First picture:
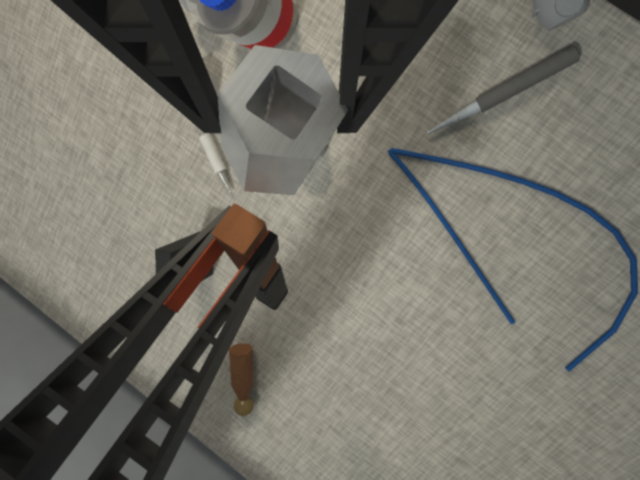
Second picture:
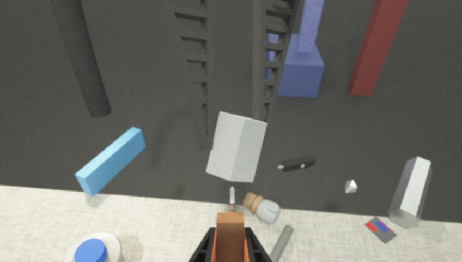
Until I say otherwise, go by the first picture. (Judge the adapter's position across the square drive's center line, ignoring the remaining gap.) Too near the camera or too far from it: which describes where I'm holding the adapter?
Too far from it.
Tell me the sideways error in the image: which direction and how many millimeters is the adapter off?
Right, 16 mm
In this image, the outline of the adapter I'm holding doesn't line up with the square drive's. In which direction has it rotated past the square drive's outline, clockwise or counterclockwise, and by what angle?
Counterclockwise, 2°.
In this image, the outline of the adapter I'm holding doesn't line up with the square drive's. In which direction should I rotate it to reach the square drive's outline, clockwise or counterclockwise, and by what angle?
Clockwise, 2°.
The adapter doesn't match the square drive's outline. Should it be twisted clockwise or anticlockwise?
clockwise
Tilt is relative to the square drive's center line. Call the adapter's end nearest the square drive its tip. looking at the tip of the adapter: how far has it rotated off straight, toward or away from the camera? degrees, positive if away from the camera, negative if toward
+11°
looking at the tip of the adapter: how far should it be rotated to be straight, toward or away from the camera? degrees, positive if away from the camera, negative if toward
-11°
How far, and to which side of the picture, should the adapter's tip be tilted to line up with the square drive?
7° to the right
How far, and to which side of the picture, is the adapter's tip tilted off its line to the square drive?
7° to the left
